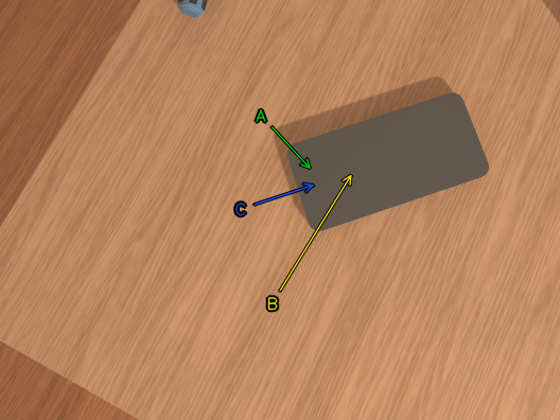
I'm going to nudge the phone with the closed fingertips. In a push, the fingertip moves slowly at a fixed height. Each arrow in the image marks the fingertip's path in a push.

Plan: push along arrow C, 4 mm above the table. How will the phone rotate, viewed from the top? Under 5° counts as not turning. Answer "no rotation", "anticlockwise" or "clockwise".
no rotation
